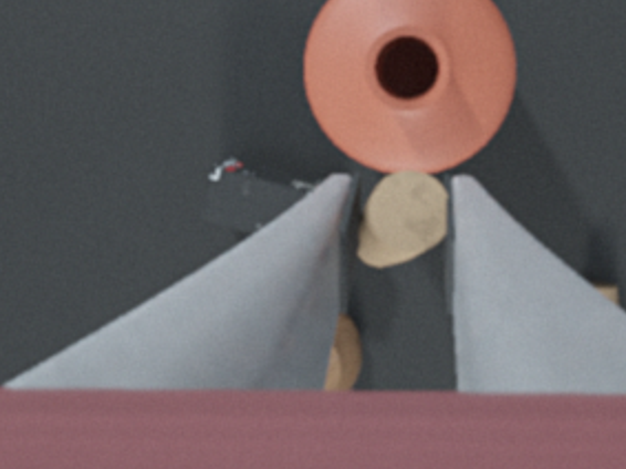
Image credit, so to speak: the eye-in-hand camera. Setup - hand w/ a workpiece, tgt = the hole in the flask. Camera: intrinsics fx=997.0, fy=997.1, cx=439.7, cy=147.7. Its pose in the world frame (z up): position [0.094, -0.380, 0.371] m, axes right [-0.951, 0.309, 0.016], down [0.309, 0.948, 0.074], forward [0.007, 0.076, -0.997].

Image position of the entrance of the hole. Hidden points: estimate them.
(407, 68)

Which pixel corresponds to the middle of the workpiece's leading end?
(379, 240)

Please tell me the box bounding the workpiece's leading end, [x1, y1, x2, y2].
[354, 215, 404, 266]

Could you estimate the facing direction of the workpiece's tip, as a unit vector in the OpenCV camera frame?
[-0.20, 0.22, 0.95]

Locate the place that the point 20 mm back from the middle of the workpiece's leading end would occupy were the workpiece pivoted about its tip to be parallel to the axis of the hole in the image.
(375, 258)

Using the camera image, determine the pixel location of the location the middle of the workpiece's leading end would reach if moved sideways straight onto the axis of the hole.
(407, 68)

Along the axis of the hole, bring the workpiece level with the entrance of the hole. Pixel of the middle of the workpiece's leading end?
(380, 238)

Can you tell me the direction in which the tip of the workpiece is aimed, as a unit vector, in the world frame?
[0.26, 0.22, -0.94]

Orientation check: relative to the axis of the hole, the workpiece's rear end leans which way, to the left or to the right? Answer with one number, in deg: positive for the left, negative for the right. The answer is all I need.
-10.4

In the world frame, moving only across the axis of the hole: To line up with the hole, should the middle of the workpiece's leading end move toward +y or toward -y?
-y

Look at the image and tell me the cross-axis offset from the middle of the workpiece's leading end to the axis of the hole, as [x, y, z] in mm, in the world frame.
[-16.4, -31.9, 0.0]

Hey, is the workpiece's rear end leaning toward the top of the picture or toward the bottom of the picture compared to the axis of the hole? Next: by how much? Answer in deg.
Up, 17.1°

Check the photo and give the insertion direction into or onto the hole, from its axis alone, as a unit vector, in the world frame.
[0.00, 0.00, -1.00]

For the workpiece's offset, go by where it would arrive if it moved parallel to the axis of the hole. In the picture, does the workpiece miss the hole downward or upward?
It misses downward in the picture.

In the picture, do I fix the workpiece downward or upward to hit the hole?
Fix it upward in the picture.
